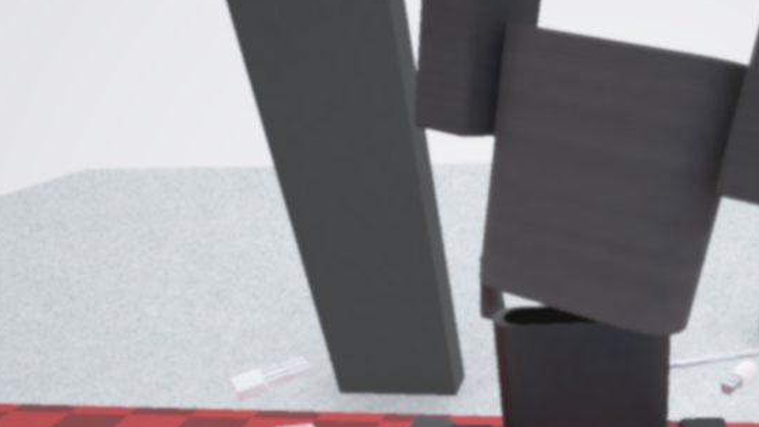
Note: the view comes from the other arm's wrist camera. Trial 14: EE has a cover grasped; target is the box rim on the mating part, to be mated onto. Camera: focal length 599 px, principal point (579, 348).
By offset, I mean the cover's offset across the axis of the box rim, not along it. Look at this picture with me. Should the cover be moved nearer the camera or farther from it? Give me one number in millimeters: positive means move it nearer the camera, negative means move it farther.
-2.0 mm

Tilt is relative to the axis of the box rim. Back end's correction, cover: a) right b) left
b

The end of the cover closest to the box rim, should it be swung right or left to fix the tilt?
It should be swung right.

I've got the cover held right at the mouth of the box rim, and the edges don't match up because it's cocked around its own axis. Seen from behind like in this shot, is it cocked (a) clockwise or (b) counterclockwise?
a

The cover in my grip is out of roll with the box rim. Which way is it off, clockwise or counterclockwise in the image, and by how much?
Clockwise, by 21°.
